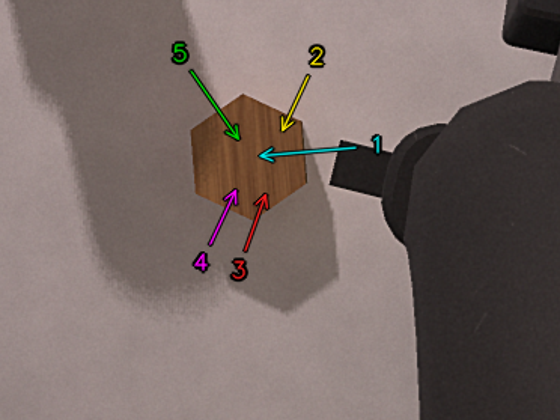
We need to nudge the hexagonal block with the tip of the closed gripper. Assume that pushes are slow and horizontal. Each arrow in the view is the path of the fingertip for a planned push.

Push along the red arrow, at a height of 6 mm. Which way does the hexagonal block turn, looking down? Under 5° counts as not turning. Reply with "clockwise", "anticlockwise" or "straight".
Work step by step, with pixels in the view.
The push goes from (245, 250) to (265, 195).
In the view, it goes mostly up.
The center of mass is at (250, 156).
The push's line passes right of the center of mass.
Pushing up, right of the center of mass, turns it counterclockwise.
Answer: anticlockwise
